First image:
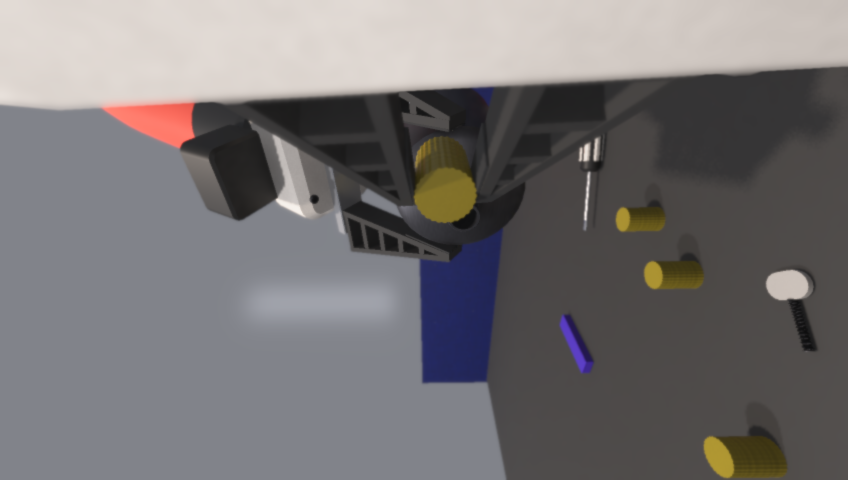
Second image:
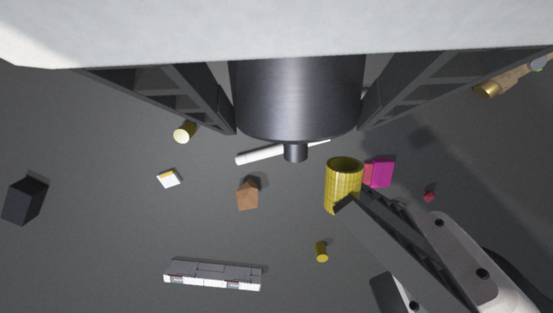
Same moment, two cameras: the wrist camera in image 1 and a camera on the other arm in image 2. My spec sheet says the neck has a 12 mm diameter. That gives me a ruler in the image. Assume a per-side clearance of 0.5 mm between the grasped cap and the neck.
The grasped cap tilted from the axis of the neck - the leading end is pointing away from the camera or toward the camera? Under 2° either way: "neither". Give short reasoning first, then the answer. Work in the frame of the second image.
Leading end at x=344, y=164
20 mm back along its center line: x=340, y=199
If it were straight, that would be at x=340, y=199
The difference has a component of 0.0 px away from the camera
At about 1.25 px/mm, that's 0.0 / 1.25 = 0.0 mm
Its rear end leans asin(0.0 / 20) = 0° that way
=> neither

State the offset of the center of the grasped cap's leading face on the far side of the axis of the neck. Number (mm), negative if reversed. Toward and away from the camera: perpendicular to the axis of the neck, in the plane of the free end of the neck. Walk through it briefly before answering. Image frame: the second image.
The second image: leading end at x=344, y=164, neck at x=295, y=157
The first image: leading end at x=441, y=161, neck at x=464, y=218
Let g be the gap along the axis, d the offset away from the second image's camera, and s the offset to the right in the second image
s ≈ 23.0 mm
In the second image it looks 3.4 mm out along the axis: 0.89 g - 0.46 d + 0.05 s = 3.4
In the first image it looks -3.9 mm across the axis (right is positive): 1.0 d + 0.03 s = -3.9
Solving: g = 0.2 mm, d = -4.6 mm
=> -4.6

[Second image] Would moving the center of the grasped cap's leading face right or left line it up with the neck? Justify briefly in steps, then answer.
Leading end at x=344, y=164, neck at x=295, y=157
Gap along the axis ≈ 0.1 mm
Pushed straight on, it lands at x=344, y=163
Its miss has a component of 49.1 px right
Scale that way ≈ 2.13 px/mm
Offset = 49.1 / 2.13 = 23.1 mm
=> Left

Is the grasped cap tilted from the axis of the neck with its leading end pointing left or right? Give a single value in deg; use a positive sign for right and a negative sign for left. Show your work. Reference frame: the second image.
Leading end at x=344, y=164
20 mm back along its center line: x=340, y=199
If it were straight, that would be at x=340, y=199
The difference has a component of 0.0 px left
At about 2.08 px/mm, that's 0.0 / 2.08 = 0.0 mm
Its rear end leans asin(0.0 / 20) = 0° that way
=> 0
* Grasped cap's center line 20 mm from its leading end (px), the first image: x=444, y=189
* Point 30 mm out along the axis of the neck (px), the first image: x=474, y=272
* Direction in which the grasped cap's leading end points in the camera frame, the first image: [0.00, -0.58, 0.82]
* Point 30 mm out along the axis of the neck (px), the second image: x=296, y=205
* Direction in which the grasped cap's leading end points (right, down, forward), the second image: [-0.05, -0.89, -0.45]
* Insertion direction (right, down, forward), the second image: [-0.05, -0.89, -0.45]
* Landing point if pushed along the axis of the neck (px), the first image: x=441, y=161

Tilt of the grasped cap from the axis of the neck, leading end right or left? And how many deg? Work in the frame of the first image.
0°

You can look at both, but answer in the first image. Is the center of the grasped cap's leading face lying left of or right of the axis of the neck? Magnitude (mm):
Left, 4.7 mm
